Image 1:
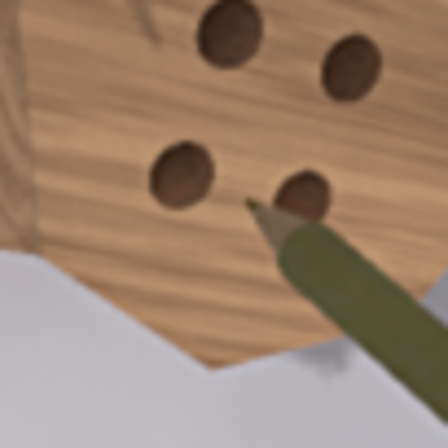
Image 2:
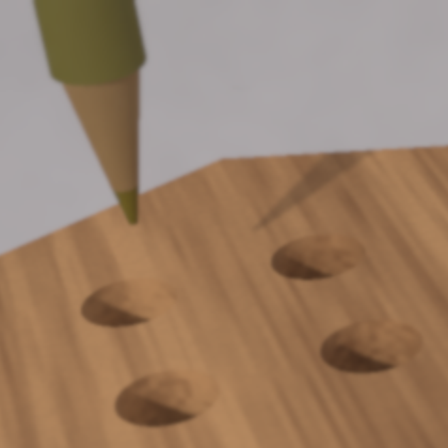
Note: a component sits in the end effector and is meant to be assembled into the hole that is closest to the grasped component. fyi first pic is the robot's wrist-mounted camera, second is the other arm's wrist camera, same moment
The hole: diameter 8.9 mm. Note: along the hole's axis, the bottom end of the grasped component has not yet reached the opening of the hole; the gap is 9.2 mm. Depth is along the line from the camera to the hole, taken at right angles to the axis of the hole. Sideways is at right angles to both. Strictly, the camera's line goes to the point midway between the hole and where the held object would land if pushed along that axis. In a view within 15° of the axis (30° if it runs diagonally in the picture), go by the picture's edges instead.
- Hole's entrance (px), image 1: (182, 176)
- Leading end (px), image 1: (247, 200)
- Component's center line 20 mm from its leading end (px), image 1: (333, 275)
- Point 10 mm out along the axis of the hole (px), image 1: (221, 211)
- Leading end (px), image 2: (133, 223)
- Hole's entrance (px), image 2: (129, 302)
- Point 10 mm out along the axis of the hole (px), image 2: (106, 203)
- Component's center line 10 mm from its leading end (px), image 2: (109, 116)
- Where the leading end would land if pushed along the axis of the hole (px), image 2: (153, 314)
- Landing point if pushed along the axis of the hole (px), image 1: (210, 169)
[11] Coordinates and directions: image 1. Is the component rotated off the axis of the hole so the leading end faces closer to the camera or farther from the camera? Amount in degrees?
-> 0°
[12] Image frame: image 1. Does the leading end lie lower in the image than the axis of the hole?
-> No
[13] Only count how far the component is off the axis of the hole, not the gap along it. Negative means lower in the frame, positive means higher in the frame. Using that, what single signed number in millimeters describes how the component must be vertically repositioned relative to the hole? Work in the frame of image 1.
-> -3.0 mm
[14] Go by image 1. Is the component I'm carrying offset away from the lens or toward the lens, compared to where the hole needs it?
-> It's offset away from the lens.
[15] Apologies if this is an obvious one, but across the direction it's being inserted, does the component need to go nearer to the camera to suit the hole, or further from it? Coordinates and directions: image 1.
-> nearer
